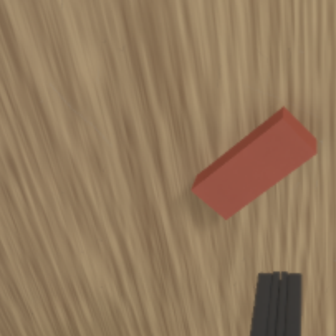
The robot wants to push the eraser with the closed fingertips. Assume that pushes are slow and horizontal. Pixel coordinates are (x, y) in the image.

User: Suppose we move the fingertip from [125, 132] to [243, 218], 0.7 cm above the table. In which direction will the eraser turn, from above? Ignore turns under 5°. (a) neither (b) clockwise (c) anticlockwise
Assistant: c
